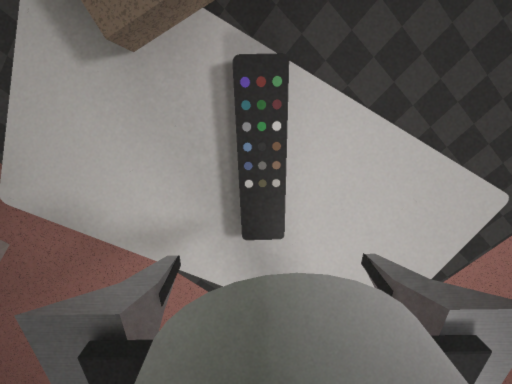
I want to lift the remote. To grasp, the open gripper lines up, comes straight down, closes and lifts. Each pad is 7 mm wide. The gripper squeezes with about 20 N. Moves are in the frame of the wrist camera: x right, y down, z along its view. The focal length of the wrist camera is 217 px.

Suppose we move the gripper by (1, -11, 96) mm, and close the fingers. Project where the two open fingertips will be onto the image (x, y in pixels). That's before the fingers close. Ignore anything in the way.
(214, 219) and (315, 218)

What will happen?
It's held firmly, and lifts cleanly.

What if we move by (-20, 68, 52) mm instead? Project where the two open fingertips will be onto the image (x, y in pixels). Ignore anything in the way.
(178, 325) and (305, 324)

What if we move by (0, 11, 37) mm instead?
(198, 259) and (337, 257)

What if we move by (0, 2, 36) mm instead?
(197, 247) and (337, 245)

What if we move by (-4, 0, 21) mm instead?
(185, 250) and (339, 248)

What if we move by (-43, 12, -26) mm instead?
(60, 307) and (292, 304)

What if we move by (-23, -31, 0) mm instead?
(138, 203) and (319, 202)

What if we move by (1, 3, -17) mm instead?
(170, 278) and (380, 276)
